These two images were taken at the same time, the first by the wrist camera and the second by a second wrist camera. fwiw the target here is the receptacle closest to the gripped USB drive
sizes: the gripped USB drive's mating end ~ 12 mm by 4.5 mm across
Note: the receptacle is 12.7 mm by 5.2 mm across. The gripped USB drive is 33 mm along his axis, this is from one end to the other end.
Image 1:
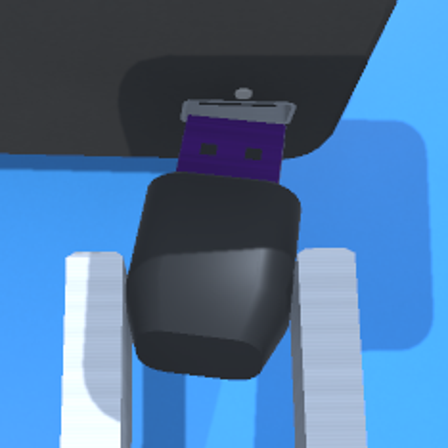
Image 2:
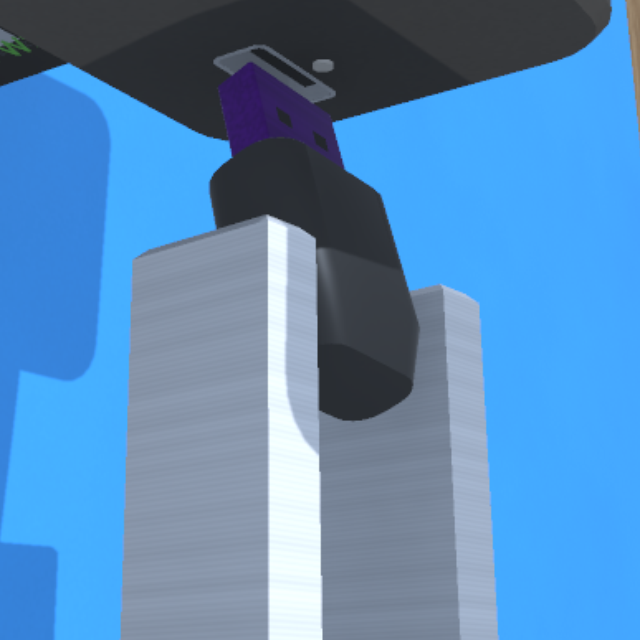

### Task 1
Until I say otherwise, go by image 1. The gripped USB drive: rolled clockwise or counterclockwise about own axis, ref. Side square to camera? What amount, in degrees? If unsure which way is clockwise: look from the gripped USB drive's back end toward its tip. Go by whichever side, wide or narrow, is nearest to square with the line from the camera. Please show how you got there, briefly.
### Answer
Across its tip, its midline runs from (187, 126) to (285, 136)
Square to the camera, that would run from (187, 123) to (284, 139)
So it's rolled about 5° counterclockwise
Final answer: Counterclockwise, 5°

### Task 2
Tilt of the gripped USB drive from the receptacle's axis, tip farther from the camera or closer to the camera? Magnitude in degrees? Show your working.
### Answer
If it were straight, the gripped USB drive would be seen about 65° from end-on
It's seen about 45° from end-on
Its back end leans 65 - 45 = 20° closer to the camera, so its tip points farther from the camera
Final answer: Farther, 20°

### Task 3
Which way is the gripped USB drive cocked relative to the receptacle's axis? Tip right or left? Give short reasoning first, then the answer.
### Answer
Tip at (236, 131)
30 mm back along its center line: (202, 331)
If it were straight, that would be at (242, 371)
The difference has a component of 36.8 px left
At about 9.18 px/mm, that's 36.8 / 9.18 = 4.0 mm
Its back end leans asin(4.0 / 30) = 8° that way, so its tip points right
Final answer: Right

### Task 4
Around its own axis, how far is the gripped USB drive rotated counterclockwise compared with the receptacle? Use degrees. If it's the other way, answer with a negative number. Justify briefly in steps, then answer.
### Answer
Across its tip, its midline runs from (187, 126) to (285, 136)
Matched to the receptacle, that would run from (187, 122) to (284, 139)
So it's rolled about 6° counterclockwise
Final answer: +6

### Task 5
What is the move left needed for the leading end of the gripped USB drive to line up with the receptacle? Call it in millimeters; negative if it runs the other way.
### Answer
-0.3
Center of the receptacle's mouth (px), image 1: (237, 112)
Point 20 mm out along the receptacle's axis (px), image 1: (241, 266)
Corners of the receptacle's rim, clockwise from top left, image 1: (187, 101), (292, 104), (285, 123), (184, 120)
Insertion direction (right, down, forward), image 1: [-0.01, -0.94, 0.34]
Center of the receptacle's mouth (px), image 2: (276, 77)
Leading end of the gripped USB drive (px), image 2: (274, 100)
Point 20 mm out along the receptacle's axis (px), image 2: (277, 271)
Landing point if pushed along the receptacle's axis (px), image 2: (274, 76)
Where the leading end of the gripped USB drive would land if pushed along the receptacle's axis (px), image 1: (235, 112)
